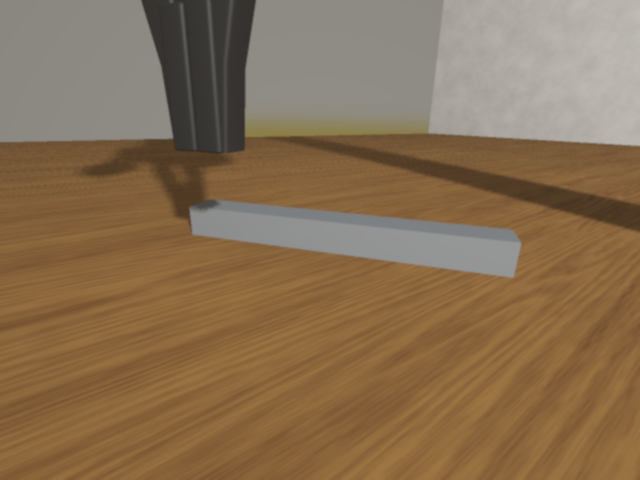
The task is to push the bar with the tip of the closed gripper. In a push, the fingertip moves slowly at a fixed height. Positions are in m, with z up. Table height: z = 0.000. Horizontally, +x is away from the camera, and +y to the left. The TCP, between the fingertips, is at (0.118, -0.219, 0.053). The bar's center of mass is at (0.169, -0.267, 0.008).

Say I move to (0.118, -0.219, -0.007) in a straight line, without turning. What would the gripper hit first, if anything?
The table
